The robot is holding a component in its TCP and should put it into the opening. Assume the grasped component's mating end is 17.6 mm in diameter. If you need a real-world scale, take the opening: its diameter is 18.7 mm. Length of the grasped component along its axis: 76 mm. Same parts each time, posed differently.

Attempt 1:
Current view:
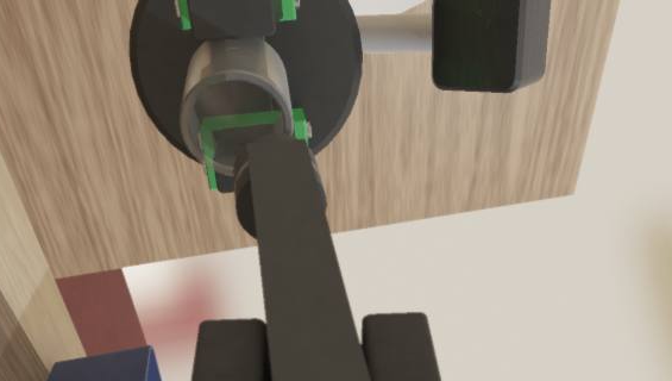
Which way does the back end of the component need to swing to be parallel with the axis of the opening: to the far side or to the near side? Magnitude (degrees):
1° to the near side

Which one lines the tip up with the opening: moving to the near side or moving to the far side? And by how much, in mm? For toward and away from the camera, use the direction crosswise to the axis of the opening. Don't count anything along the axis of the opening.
9.2 mm to the near side

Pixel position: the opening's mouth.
(237, 126)

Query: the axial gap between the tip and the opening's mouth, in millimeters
1.3

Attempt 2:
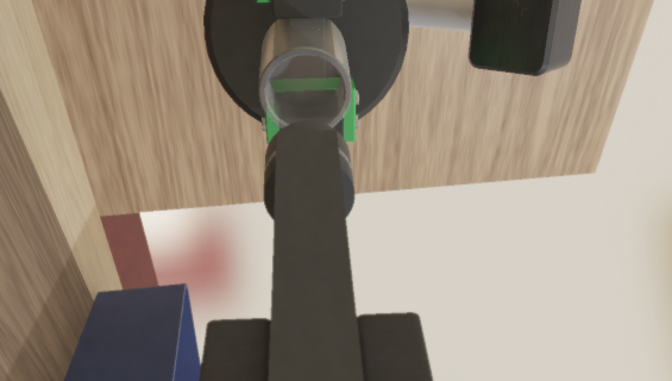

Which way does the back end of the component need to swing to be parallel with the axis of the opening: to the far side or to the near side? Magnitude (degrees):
0°

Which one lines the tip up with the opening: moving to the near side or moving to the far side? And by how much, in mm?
0.0 mm

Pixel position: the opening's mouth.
(305, 93)

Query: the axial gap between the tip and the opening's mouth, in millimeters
29.5

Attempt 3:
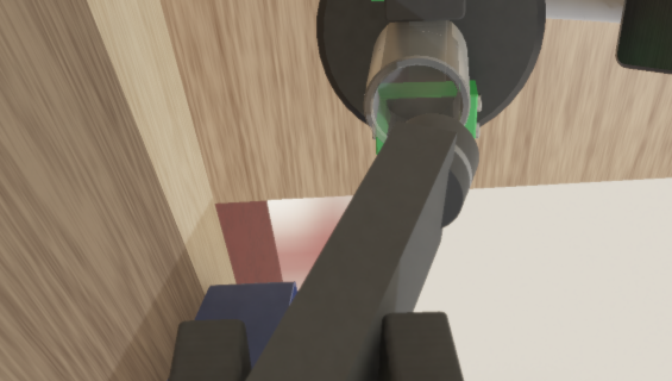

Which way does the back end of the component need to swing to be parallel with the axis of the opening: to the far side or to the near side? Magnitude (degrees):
1° to the near side

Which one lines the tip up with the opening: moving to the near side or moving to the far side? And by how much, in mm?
2.2 mm to the near side

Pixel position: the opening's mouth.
(416, 108)

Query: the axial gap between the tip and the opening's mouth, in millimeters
13.6

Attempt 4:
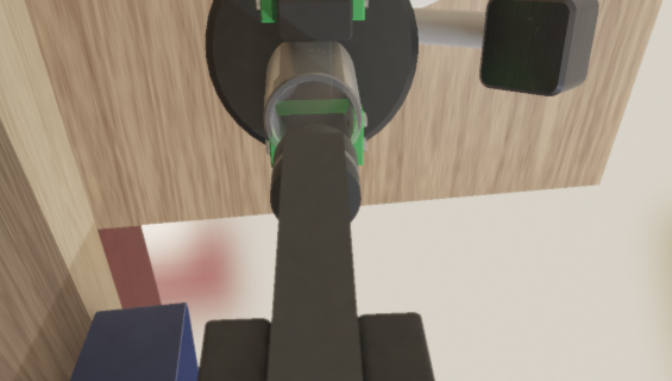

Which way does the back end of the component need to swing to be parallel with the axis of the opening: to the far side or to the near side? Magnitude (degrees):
0°

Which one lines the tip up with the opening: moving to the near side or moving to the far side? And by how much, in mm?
0.1 mm to the near side

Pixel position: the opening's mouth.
(313, 121)

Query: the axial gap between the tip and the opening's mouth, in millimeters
17.3

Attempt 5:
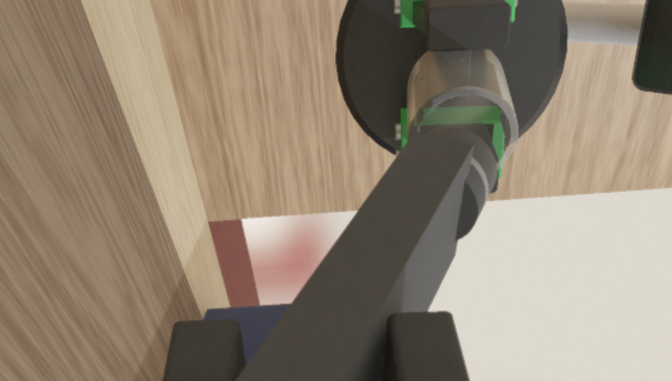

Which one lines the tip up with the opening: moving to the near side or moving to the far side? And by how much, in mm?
0.7 mm to the near side

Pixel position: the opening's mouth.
(462, 138)

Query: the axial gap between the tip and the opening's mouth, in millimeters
8.7
